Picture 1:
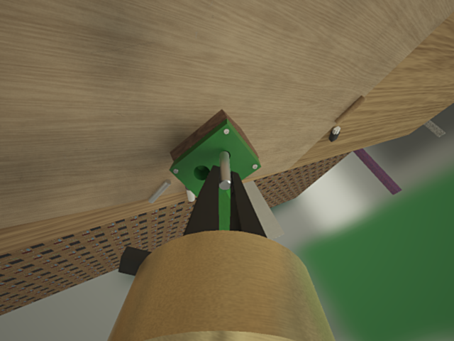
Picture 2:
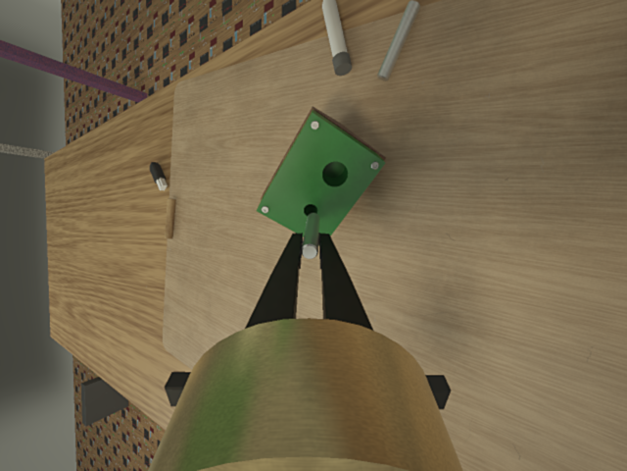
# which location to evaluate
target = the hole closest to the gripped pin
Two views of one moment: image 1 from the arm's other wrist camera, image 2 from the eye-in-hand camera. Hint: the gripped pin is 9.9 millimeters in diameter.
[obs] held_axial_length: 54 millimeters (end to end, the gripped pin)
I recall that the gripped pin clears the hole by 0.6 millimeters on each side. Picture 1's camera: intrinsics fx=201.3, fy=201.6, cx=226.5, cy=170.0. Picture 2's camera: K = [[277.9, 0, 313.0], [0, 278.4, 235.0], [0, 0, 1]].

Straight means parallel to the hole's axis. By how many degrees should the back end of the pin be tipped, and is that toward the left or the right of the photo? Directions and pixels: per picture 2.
2°, toward the right.
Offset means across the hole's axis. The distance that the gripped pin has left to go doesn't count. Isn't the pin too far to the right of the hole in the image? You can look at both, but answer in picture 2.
Yes
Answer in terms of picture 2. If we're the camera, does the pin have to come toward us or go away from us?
toward us
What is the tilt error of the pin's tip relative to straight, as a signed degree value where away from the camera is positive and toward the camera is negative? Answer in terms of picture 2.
+4°
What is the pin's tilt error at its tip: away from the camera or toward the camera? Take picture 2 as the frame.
The tip is off by 4° away from the camera.
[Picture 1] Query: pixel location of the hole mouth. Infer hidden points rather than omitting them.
[225, 155]
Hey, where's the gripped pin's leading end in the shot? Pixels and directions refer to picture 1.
[224, 155]
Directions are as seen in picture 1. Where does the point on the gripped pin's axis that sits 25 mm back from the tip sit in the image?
[224, 167]
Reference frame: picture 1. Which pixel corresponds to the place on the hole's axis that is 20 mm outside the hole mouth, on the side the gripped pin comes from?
[225, 163]
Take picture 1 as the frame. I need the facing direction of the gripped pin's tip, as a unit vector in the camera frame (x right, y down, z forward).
[-0.02, -0.51, 0.86]
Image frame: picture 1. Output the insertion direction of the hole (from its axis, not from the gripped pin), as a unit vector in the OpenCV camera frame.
[-0.01, -0.44, 0.90]
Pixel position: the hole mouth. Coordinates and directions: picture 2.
[310, 210]
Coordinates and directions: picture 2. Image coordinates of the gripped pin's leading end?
[313, 218]
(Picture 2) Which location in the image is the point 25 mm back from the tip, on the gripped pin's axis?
[312, 232]
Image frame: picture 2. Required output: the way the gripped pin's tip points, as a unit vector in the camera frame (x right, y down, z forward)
[0.04, -0.41, 0.91]
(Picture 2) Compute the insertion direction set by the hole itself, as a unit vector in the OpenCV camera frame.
[0.01, -0.47, 0.88]
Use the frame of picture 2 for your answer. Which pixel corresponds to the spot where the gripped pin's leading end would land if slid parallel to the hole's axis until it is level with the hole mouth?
[313, 214]
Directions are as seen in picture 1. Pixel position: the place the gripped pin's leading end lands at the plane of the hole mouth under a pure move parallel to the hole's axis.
[224, 152]
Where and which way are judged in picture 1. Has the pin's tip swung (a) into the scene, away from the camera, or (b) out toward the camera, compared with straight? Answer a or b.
b
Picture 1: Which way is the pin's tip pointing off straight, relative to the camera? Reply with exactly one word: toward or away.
toward
